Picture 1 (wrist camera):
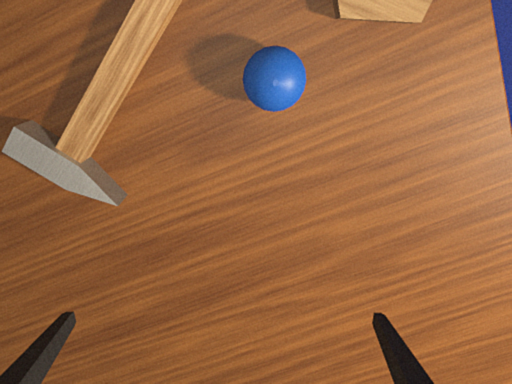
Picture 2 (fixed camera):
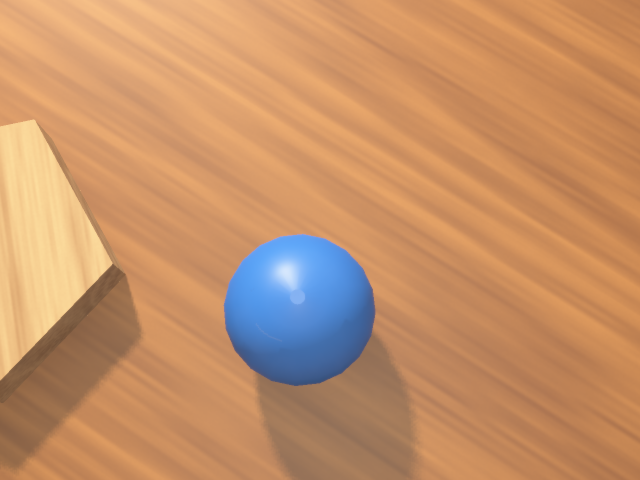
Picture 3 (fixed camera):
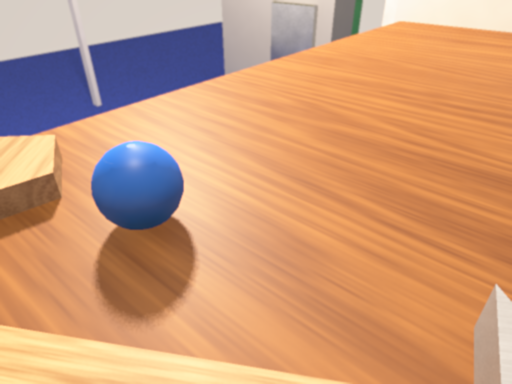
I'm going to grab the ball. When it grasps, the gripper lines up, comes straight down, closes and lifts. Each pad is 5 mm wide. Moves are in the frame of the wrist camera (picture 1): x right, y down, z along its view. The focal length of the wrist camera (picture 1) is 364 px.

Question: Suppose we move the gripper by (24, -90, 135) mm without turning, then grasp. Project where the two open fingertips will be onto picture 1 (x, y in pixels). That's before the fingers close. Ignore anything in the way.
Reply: (209, 117) and (345, 118)

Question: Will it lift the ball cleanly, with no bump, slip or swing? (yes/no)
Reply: no
